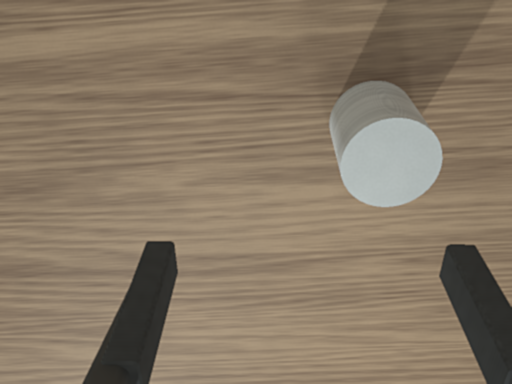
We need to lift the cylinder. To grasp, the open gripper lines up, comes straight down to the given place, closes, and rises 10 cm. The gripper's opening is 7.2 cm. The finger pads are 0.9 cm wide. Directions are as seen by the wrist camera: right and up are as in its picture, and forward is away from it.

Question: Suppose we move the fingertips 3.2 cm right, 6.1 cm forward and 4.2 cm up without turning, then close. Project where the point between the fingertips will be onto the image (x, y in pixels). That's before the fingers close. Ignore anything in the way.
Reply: [371, 133]

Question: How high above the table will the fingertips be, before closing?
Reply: 1.6 cm

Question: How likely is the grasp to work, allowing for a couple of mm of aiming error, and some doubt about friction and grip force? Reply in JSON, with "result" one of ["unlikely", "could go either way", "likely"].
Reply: {"result": "likely"}

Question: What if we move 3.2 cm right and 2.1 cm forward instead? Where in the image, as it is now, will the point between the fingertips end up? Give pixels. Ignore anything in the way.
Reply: [400, 249]

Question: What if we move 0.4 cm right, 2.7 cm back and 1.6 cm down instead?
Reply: [339, 350]
